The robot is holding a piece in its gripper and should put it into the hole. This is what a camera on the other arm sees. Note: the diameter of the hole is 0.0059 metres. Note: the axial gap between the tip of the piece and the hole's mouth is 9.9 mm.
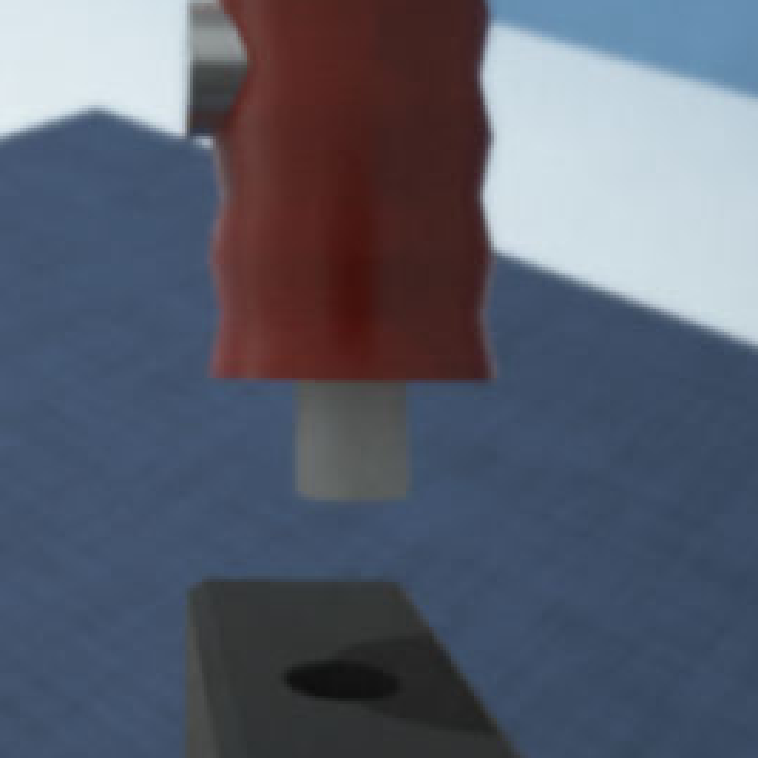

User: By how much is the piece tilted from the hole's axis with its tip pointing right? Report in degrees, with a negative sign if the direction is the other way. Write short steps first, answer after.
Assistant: Tip at [352, 495]
20 mm back along its center line: [349, 106]
If it were straight, that would be at [357, 102]
The difference has a component of 7.6 px left
At about 19.57 px/mm, that's 7.6 / 19.57 = 0.4 mm
Its back end leans asin(0.4 / 20) = 1° that way, so its tip points right
Answer: 1
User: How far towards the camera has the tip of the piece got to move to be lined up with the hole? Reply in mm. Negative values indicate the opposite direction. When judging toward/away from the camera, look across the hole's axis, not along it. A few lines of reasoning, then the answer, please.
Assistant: Tip at [352, 495], hole at [341, 680]
Gap along the axis ≈ 9.9 mm
Pushed straight in, it lands at [349, 689]
Its miss has a component of 8.7 px towards the camera
Scale that way ≈ 6.69 px/mm
Offset = 8.7 / 6.69 = 1.3 mm
Answer: -1.3
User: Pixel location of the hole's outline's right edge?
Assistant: [399, 683]
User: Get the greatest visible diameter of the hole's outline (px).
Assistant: 115
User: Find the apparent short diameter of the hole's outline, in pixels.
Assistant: 39
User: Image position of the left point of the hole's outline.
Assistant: [284, 676]
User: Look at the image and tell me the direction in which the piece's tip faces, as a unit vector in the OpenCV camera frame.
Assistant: [-0.01, 0.99, -0.11]
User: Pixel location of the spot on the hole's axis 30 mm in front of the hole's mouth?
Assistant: [349, 101]
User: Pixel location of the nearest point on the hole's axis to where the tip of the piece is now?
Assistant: [344, 489]
